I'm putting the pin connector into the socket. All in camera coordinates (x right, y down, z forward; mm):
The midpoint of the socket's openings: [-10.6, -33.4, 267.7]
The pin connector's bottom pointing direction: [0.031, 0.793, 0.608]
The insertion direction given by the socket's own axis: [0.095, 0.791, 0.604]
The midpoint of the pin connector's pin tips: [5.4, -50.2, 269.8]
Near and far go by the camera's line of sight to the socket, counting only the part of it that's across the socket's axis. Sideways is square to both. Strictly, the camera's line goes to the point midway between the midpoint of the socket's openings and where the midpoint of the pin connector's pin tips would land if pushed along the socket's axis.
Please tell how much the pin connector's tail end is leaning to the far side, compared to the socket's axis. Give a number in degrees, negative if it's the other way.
0
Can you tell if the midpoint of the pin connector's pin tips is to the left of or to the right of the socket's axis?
right
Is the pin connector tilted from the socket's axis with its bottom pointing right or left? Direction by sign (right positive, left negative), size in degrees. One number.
-4
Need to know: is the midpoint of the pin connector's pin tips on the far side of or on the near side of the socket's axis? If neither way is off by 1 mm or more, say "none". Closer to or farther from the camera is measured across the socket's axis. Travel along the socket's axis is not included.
far side
